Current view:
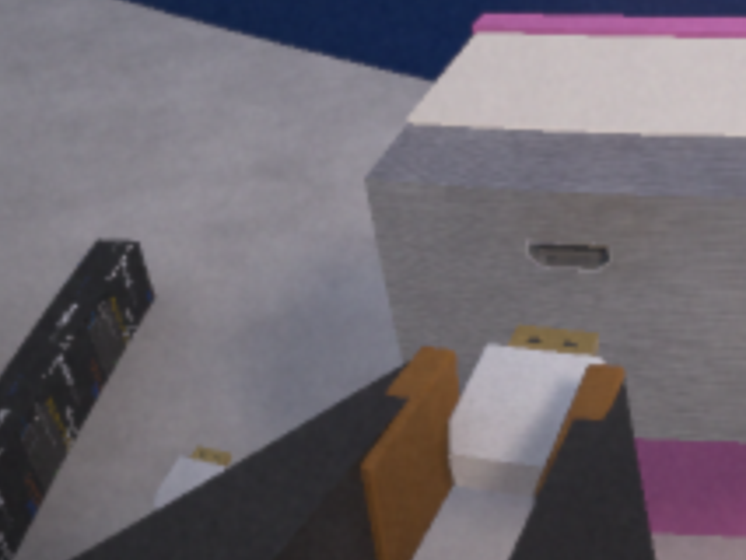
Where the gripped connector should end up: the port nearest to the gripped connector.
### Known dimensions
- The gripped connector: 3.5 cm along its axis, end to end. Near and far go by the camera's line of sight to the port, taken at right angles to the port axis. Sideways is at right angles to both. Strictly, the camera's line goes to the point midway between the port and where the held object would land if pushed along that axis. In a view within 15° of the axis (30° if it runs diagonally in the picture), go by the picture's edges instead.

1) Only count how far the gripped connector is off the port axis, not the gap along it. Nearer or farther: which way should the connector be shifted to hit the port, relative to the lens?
Nearer
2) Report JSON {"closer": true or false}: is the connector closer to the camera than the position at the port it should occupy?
{"closer": false}
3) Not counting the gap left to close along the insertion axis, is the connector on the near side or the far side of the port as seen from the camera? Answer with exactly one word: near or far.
far
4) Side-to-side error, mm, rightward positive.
3 mm
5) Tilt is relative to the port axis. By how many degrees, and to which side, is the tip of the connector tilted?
2° to the right
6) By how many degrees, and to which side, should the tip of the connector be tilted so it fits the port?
2° to the left
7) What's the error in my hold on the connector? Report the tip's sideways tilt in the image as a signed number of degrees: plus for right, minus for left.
2°
